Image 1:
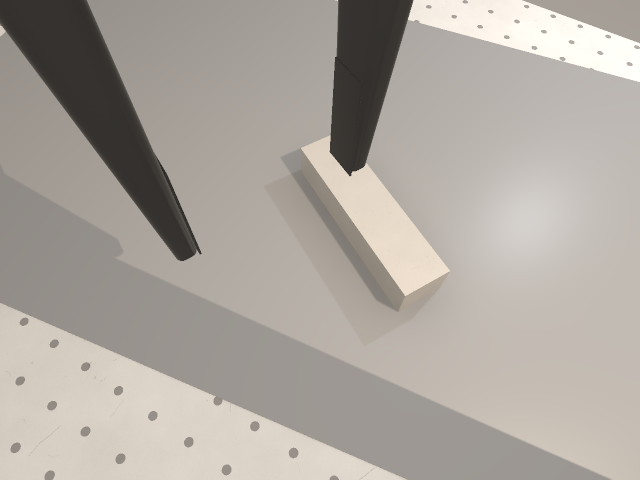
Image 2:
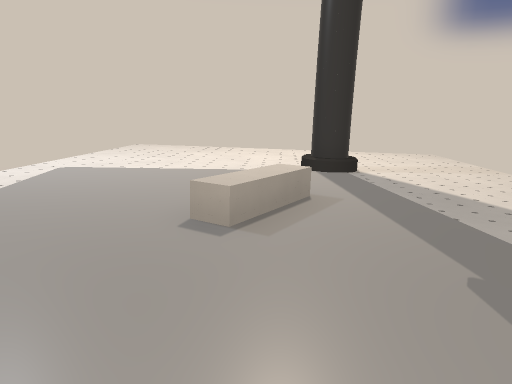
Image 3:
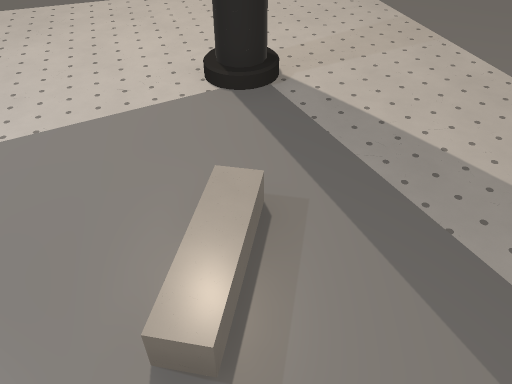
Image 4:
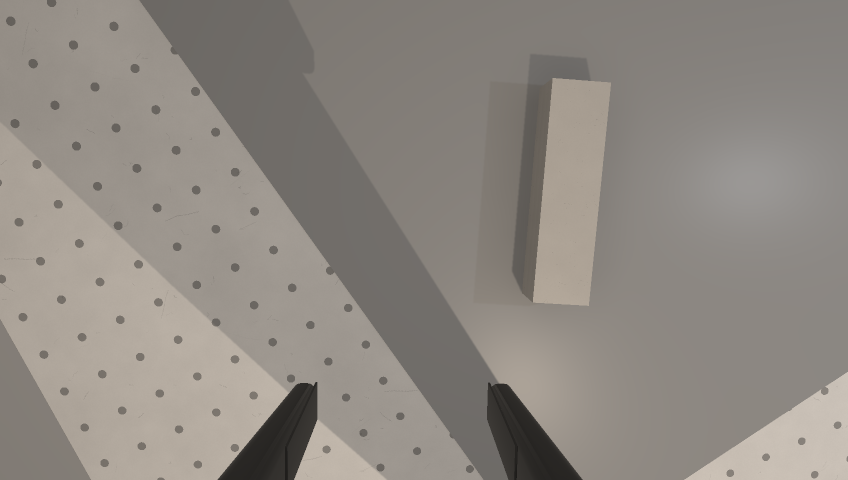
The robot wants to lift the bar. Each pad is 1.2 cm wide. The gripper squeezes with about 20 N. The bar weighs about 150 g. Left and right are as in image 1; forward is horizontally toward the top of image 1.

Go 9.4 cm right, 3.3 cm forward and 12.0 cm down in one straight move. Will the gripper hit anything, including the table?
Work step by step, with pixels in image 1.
Path of the gripper's tip: [269, 199] to [453, 270]
Height above the table: 20.5 cm to 8.4 cm
Nothing is in the way.
Answer: No.
